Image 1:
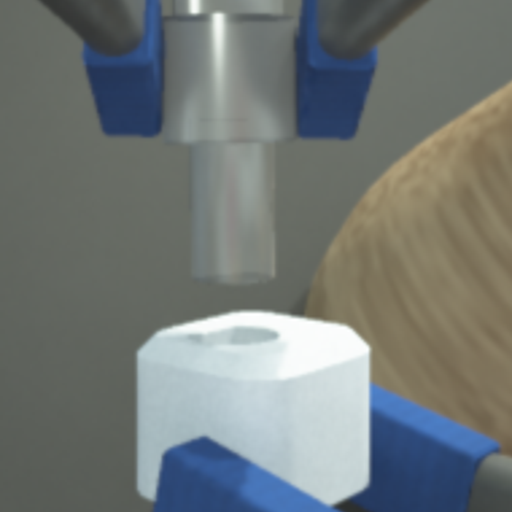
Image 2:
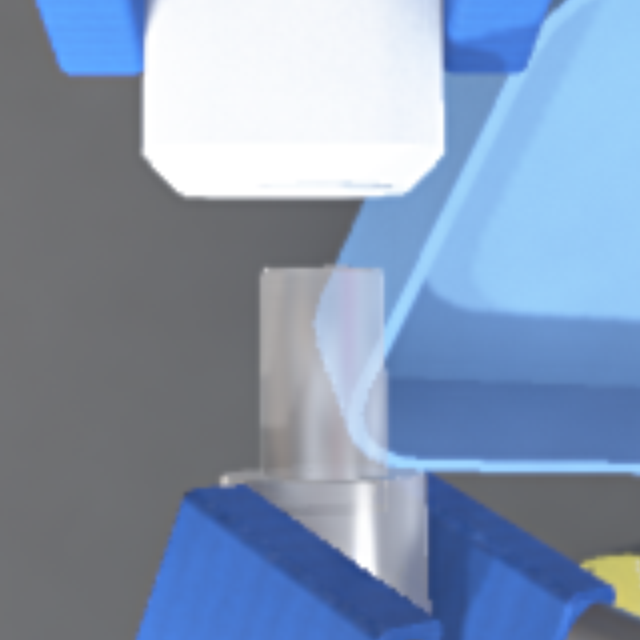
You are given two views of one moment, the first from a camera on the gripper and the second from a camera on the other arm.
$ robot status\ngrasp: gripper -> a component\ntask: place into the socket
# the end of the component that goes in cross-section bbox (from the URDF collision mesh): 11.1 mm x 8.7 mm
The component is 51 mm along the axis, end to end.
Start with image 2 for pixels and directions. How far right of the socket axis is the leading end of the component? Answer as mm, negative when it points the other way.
0
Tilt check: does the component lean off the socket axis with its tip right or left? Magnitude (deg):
0 deg
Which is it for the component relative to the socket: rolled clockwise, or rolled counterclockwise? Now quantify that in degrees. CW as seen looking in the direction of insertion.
22 deg clockwise
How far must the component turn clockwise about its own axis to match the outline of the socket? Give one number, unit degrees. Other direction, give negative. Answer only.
-22
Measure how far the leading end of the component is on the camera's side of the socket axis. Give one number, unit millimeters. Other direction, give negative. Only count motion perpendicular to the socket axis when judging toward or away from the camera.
0
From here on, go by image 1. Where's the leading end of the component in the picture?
(233, 277)
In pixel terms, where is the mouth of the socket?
(232, 333)
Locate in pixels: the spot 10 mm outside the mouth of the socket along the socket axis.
(232, 259)
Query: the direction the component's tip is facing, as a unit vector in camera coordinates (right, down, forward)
[0.02, 1.00, 0.00]
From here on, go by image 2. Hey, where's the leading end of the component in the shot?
(322, 268)
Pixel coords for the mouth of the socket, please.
(323, 187)
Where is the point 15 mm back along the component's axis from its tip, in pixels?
(324, 436)
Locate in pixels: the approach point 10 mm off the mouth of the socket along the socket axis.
(323, 296)
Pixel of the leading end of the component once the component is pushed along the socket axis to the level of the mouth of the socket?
(322, 187)
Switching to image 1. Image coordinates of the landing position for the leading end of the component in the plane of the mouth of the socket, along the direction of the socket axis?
(233, 333)
